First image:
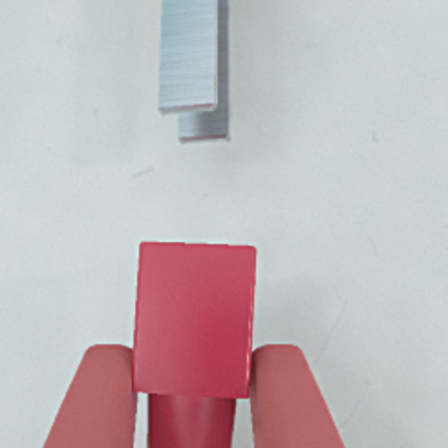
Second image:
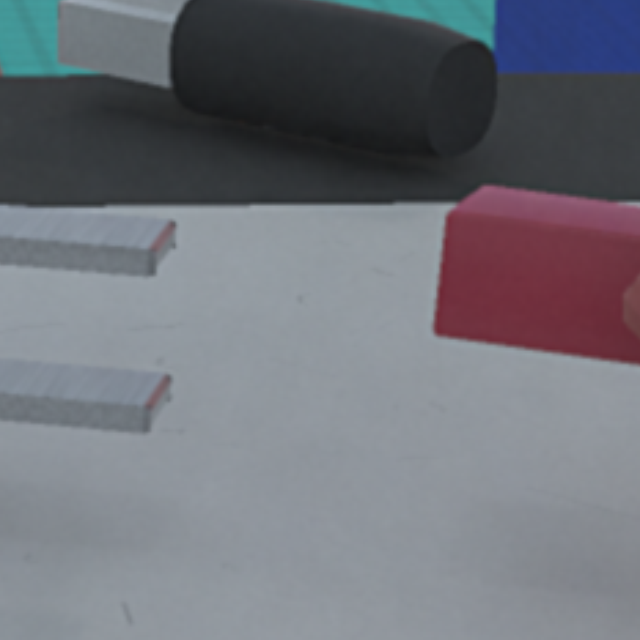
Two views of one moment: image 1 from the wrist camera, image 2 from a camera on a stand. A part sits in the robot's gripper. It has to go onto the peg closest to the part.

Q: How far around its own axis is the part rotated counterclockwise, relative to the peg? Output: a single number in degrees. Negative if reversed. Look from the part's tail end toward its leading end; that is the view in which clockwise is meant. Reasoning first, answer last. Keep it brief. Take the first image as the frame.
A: Across its leading end, its midline runs from (144, 247) to (256, 251)
Matched to the peg, that would run from (146, 248) to (256, 250)
So it's rolled about 7° clockwise
Answer: -7

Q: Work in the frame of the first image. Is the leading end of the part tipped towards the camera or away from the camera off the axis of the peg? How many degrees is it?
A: Towards, 3°

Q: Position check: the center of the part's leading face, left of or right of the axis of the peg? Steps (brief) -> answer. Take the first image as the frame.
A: Leading end at (200, 249), peg at (187, 111)
Gap along the axis ≈ 20.3 mm
Pushed straight on, it lands at (201, 108)
Its miss has a component of 14.3 px right
Scale that way ≈ 7.21 px/mm
Offset = 14.3 / 7.21 = 2.0 mm
Answer: Right

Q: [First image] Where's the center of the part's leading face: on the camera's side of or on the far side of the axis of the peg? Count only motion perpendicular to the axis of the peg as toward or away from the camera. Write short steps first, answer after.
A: The first image: leading end at (200, 249), peg at (187, 111)
The second image: leading end at (457, 259), peg at (166, 248)
Let g be the gap along the axis, d the offset away from the first image's camera, and s the offset to the right in the first image
s ≈ 2.0 mm
In the first image it looks 18.1 mm out along the axis: 0.91 g + 0.42 d = 18.1
In the second image it looks -1.0 mm across the axis (down is positive): 1.0 d - 0.06 s = -1.0
Solving: g = 20.3 mm, d = -0.9 mm
Answer: Camera's side

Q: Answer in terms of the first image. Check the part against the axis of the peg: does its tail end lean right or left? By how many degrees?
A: Left, 2°

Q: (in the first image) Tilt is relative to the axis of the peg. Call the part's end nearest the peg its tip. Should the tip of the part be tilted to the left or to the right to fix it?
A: The tip should be tilted to the left.

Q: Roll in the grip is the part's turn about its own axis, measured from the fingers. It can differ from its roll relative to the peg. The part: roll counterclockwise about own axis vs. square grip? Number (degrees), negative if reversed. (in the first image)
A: 5
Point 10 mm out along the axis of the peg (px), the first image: (186, 177)
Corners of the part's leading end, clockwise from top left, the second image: (445, 209), (482, 183), (468, 306), (430, 337)
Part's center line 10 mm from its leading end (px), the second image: (599, 278)
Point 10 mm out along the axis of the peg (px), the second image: (306, 260)
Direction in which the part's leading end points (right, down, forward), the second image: [-0.96, -0.14, 0.26]
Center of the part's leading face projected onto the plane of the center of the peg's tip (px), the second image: (172, 235)

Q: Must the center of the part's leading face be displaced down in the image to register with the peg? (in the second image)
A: Yes

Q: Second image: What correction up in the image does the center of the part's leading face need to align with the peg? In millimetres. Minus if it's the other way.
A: -1.0
